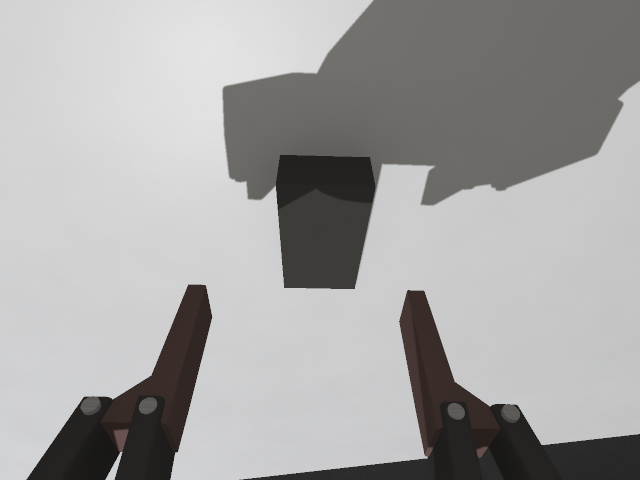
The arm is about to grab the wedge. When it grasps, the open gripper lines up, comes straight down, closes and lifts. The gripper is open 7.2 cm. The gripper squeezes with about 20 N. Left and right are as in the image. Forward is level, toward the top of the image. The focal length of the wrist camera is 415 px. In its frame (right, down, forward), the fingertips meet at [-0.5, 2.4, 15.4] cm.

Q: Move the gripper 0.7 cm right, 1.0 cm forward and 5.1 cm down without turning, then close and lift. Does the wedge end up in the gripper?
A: Yes.
